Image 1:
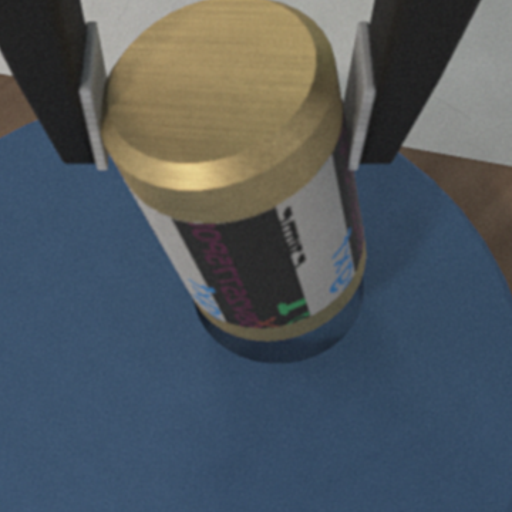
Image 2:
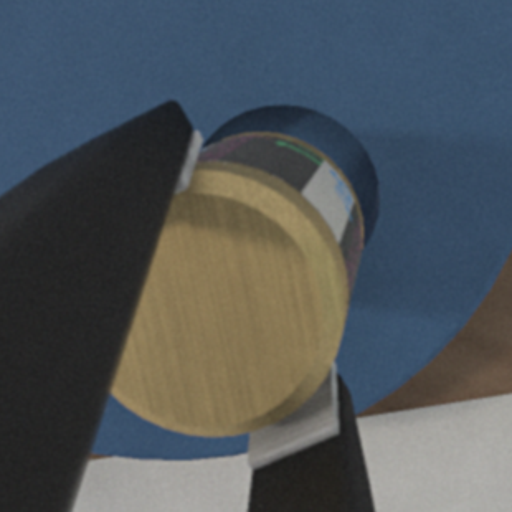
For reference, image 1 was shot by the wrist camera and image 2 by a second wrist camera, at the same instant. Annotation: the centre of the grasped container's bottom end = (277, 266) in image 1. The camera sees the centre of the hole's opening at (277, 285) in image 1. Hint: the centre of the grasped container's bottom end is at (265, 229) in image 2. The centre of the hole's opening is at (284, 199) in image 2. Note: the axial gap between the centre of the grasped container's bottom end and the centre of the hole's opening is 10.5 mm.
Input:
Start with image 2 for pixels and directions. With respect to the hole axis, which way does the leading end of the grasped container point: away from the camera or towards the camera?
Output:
away

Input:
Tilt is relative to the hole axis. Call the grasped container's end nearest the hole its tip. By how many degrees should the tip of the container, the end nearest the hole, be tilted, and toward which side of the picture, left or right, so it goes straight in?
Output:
6° to the left

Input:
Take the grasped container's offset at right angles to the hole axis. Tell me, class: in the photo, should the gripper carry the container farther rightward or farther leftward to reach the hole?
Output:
It should carry it farther rightward.

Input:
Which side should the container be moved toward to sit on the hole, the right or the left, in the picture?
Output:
right

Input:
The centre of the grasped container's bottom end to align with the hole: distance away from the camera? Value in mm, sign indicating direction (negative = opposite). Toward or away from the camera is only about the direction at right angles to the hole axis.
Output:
-1.4
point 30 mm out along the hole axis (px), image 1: (276, 178)
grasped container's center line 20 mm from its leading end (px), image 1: (250, 192)
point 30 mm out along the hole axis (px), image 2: (271, 277)
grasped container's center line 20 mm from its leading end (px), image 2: (241, 261)
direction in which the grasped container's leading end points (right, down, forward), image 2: [0.07, -0.24, 0.97]
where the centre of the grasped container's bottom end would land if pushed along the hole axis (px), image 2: (270, 205)
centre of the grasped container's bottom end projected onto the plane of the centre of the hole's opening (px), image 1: (277, 297)

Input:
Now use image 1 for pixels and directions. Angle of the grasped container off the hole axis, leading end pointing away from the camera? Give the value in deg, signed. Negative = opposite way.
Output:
0

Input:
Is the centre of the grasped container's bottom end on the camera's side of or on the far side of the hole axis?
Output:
camera's side

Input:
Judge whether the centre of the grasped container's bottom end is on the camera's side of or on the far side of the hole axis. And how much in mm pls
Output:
2.4 mm to the camera's side
